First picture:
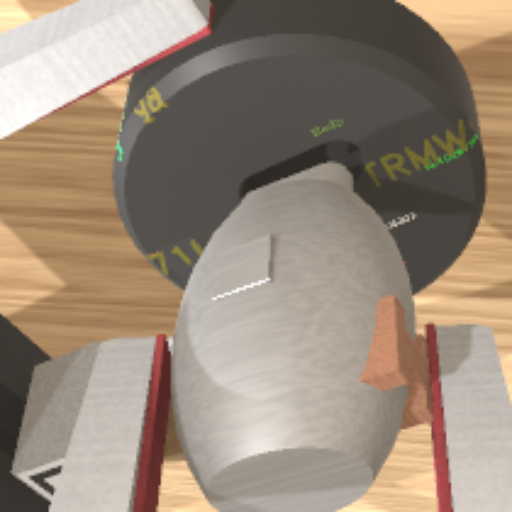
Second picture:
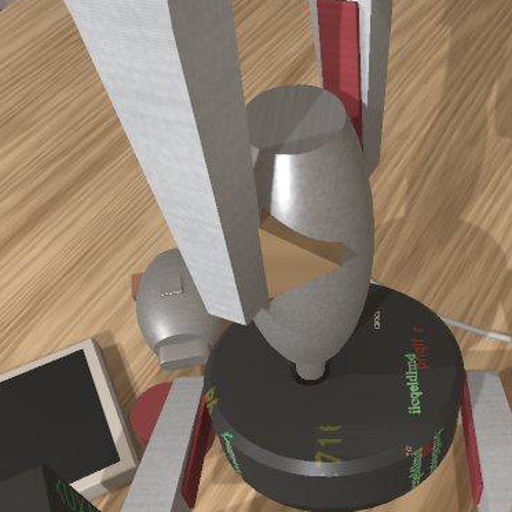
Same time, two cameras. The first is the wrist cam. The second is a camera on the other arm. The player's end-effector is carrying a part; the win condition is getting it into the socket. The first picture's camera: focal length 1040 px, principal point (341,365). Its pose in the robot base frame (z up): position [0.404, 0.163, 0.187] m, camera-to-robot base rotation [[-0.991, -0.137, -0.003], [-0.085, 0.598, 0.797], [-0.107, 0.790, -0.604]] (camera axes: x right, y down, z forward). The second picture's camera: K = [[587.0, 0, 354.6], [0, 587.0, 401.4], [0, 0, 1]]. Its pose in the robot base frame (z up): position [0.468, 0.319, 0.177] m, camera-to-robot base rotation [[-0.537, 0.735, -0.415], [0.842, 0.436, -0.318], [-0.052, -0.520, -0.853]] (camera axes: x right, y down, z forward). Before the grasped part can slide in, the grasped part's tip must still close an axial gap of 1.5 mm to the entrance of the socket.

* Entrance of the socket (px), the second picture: (311,350)
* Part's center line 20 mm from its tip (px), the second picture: (306,275)
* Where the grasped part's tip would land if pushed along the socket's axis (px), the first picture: (296,183)
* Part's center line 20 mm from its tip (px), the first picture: (293,295)
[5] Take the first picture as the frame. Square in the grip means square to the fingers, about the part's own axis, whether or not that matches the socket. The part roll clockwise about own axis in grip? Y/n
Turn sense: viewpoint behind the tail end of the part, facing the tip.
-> No
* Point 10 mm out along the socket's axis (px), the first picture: (300,225)
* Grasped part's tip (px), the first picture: (296,190)
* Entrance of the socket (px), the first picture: (301,178)
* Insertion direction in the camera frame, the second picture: [0.04, 0.63, 0.78]
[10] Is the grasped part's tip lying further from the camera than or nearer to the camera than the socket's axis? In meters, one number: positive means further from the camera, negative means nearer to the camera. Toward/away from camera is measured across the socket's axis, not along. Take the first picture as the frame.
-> 0.0010
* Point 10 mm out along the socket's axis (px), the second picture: (306,315)
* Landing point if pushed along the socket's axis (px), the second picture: (313,354)
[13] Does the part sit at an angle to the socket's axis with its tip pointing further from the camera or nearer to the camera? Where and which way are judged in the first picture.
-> Nearer
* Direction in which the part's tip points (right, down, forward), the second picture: [0.00, 0.61, 0.79]
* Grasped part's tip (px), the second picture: (312,349)
